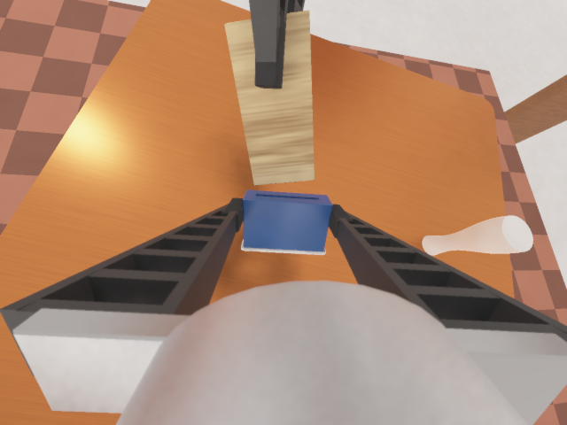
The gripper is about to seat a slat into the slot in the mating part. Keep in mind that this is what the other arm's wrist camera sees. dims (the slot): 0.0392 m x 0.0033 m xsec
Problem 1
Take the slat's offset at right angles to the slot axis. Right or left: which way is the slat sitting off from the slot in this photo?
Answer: left
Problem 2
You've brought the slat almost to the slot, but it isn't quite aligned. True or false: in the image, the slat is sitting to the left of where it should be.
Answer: True
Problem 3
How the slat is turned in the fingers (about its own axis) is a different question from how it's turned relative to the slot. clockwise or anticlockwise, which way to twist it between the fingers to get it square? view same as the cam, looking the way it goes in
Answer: clockwise
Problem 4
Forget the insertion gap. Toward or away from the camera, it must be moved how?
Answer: Toward the camera
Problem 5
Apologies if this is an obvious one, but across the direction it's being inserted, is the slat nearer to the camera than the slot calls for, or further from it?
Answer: further
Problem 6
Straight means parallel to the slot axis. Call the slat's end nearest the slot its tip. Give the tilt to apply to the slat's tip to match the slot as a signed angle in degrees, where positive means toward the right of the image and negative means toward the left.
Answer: -10°
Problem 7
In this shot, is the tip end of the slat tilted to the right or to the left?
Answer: It's tilted to the right.
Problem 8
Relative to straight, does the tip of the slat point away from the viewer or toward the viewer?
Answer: away
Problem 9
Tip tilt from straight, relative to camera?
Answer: 6° away from the camera.
